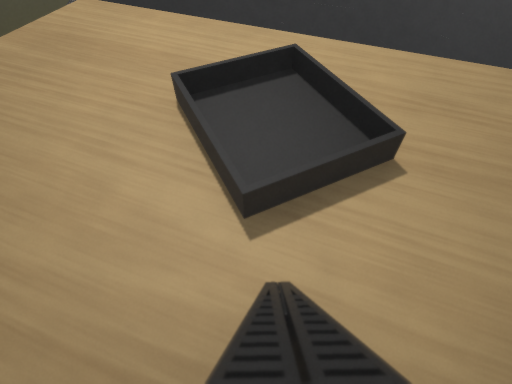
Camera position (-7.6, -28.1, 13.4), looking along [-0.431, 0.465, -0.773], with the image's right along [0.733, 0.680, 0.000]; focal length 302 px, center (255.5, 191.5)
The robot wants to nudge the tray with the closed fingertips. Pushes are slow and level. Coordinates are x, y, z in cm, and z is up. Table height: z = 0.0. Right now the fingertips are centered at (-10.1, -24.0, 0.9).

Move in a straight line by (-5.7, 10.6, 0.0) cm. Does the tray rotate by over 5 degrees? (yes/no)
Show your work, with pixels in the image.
The push goes from (277, 293) to (315, 120).
In the image, it goes mostly up.
The center of mass is at (274, 118).
The push's line passes right of the center of mass.
Pushing up, right of the center of mass, turns it counterclockwise.
Answer: yes

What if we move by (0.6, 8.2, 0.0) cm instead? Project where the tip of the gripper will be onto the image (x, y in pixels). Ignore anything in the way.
(384, 190)
